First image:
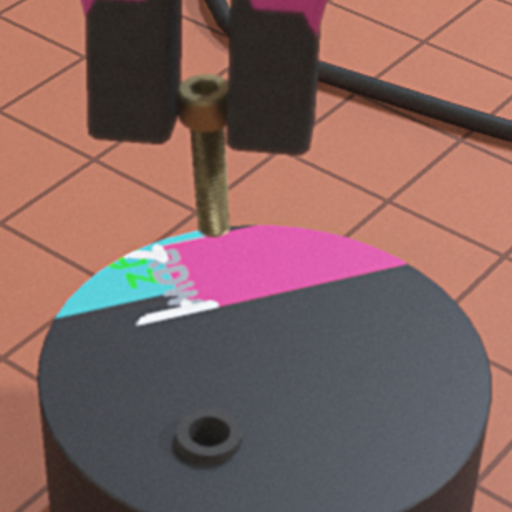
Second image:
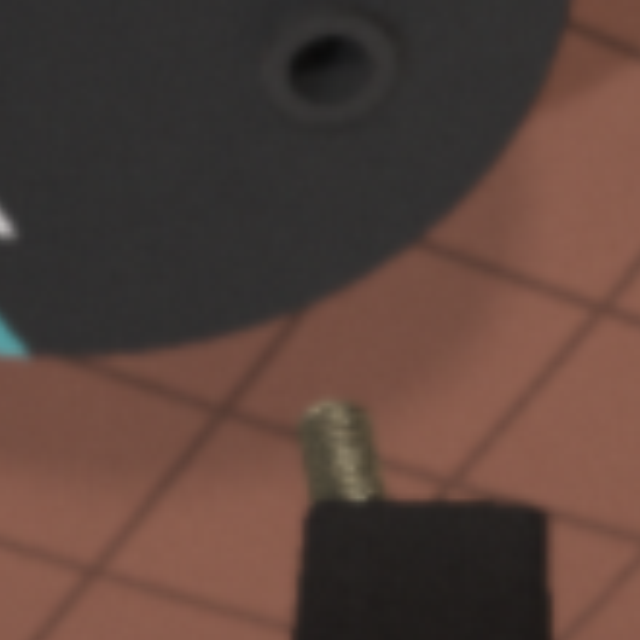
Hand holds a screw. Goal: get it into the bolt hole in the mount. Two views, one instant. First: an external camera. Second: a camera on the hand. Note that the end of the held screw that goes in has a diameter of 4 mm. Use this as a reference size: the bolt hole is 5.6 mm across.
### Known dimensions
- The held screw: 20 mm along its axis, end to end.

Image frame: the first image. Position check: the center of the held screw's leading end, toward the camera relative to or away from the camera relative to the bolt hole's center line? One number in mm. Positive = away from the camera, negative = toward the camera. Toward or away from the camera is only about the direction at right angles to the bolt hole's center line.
+3.7
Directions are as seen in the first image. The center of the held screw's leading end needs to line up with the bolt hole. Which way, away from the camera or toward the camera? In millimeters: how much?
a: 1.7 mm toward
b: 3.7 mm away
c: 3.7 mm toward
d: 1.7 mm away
c
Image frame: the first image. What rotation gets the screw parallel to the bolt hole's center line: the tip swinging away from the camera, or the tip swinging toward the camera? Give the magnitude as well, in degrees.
0°
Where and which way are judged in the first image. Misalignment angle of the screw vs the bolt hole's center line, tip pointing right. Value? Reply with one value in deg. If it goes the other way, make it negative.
+3
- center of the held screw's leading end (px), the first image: [213, 228]
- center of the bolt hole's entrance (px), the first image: [209, 431]
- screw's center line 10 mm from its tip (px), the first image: [209, 159]
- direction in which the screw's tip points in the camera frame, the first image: [0.03, 0.73, 0.68]
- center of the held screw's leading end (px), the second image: [334, 422]
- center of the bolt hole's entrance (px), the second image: [330, 70]
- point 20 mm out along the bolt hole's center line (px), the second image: [376, 280]
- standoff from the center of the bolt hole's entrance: 30.8 mm
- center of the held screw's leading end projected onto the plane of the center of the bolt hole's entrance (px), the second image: [271, 76]
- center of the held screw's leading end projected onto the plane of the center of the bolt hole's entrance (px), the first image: [212, 411]
